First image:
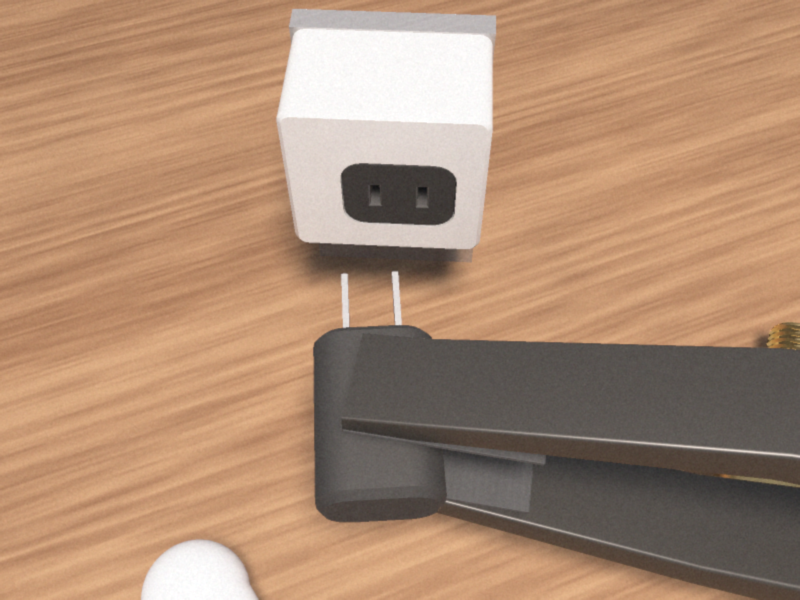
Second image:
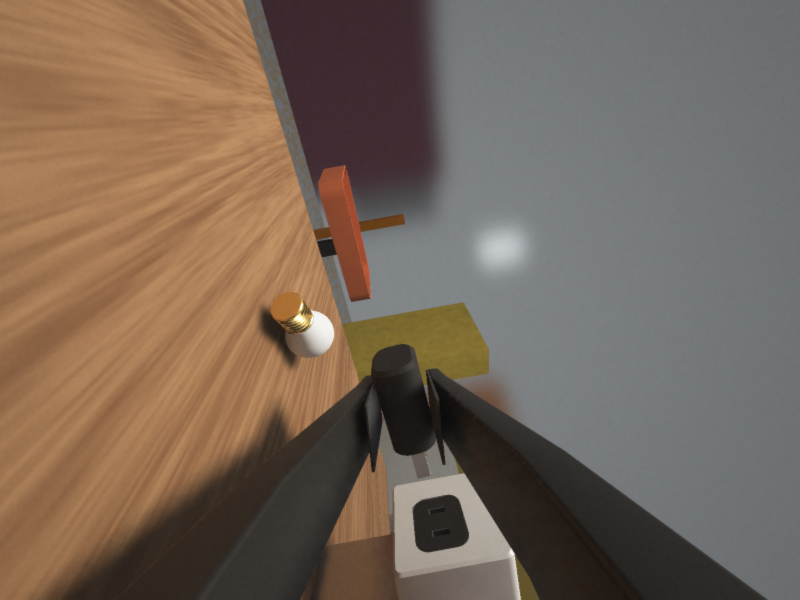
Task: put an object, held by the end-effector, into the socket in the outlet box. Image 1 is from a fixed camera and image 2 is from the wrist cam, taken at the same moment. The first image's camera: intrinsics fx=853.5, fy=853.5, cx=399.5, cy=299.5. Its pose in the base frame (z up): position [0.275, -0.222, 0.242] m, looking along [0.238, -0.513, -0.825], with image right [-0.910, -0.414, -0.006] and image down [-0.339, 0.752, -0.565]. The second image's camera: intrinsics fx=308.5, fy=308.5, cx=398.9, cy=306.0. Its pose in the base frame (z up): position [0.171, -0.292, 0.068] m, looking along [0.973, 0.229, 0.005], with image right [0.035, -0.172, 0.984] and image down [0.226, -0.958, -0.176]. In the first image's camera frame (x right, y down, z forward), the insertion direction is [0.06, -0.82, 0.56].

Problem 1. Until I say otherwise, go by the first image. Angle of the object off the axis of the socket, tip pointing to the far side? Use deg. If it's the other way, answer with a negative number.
-3.7
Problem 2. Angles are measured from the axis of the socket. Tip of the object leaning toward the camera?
Yes
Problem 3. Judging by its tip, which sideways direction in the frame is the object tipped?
Left
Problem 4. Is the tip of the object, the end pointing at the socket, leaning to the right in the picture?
No
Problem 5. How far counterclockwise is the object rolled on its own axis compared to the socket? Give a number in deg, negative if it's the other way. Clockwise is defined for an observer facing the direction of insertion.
-1.1
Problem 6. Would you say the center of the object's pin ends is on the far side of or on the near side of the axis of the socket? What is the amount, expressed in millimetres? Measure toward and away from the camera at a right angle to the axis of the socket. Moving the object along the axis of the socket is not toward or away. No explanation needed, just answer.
Far side, 3.5 mm
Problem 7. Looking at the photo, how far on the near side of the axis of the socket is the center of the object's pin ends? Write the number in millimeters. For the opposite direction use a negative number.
-3.5
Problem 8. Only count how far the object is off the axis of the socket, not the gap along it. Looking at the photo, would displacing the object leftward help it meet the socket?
No
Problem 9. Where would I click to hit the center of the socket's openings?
(398, 196)
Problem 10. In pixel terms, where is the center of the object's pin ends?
(369, 278)
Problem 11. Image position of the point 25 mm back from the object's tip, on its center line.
(374, 367)
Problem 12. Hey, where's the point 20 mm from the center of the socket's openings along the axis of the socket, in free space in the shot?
(393, 255)
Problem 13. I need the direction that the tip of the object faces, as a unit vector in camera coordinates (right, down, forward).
[-0.06, -0.86, 0.50]
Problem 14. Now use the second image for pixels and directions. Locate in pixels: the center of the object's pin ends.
(422, 466)
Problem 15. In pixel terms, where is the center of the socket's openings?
(438, 520)
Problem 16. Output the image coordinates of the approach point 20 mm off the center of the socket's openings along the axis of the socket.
(432, 483)
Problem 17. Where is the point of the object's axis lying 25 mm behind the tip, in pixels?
(410, 423)
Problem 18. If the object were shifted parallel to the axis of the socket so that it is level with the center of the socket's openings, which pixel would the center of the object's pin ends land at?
(431, 512)
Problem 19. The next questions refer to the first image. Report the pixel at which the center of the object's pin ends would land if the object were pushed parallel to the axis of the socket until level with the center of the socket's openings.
(377, 203)
